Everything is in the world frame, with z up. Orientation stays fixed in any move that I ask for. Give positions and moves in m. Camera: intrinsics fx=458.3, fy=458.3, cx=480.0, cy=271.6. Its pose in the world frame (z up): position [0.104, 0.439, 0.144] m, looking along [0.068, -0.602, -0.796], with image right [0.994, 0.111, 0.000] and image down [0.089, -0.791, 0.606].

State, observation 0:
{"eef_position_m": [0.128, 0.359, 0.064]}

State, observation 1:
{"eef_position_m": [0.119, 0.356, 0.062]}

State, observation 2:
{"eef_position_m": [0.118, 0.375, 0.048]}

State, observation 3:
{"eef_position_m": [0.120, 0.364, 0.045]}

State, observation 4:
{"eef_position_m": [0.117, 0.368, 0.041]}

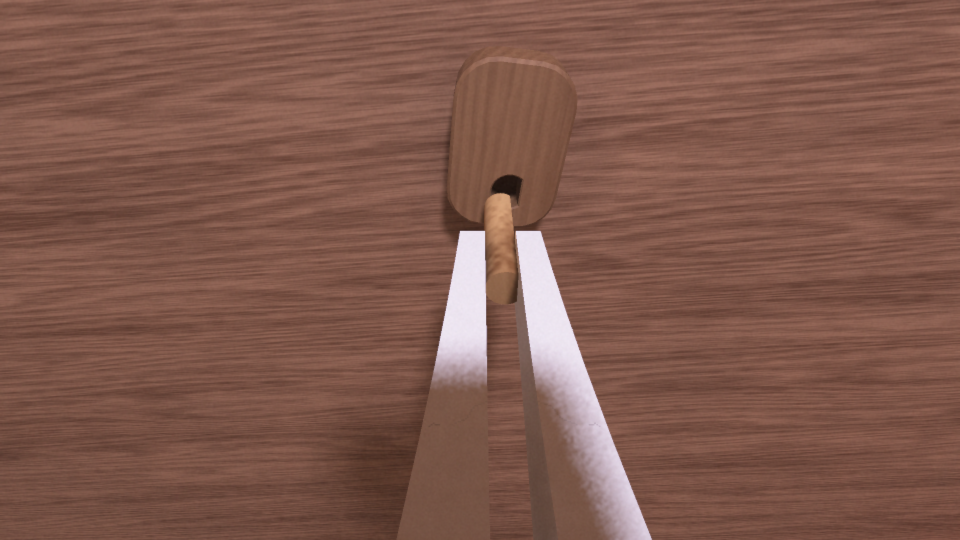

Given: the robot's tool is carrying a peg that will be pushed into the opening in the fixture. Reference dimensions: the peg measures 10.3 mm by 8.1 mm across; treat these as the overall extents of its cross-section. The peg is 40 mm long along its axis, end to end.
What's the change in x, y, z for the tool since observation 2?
[-0.001, -0.007, -0.007]
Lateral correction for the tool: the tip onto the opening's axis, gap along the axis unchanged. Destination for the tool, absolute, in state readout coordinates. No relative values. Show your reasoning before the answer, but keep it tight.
Now at [0.117, 0.368, 0.041]
Move by [0.002, 0.005, 0.000]
x: 0.117 + 0.002 = 0.119
y: 0.368 + 0.005 = 0.373
z: 0.041 + 0.000 = 0.041
So: [0.119, 0.373, 0.041]
